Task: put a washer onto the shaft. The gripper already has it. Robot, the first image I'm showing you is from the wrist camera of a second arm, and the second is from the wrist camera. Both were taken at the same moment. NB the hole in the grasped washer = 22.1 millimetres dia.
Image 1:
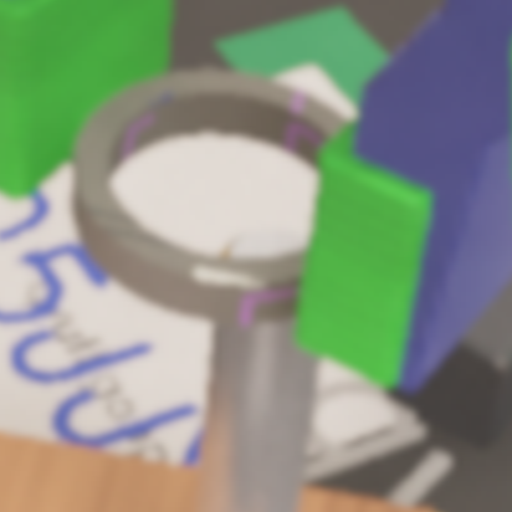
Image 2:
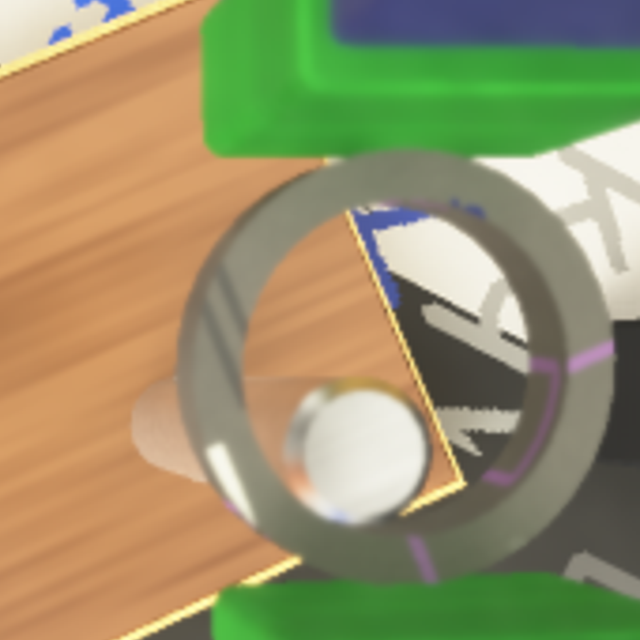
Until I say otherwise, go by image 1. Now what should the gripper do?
Swing the washer's tail end 2.5 degrees left, pivoting on its leading end. Shift the washer 5 mm right. Then push it straight on.

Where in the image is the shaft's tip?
(276, 260)

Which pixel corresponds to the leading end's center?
(224, 215)

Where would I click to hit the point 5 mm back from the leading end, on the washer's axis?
(230, 175)

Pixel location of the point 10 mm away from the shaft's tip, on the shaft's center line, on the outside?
(286, 177)

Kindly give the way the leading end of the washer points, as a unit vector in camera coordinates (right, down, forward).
[-0.12, 0.66, 0.74]

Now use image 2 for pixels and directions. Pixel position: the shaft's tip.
(364, 453)

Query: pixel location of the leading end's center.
(376, 366)

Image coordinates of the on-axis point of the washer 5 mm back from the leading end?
(404, 368)

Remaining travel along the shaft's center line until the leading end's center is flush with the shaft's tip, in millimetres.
2 mm

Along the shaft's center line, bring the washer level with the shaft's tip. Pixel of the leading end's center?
(367, 366)

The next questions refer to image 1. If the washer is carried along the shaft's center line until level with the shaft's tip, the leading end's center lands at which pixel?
(223, 230)

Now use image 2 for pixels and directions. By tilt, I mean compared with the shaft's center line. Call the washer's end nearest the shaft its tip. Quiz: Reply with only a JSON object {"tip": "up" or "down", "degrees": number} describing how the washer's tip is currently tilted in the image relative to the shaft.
{"tip": "up", "degrees": 2.8}

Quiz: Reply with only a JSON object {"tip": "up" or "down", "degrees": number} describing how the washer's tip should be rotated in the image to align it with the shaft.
{"tip": "down", "degrees": 2.8}
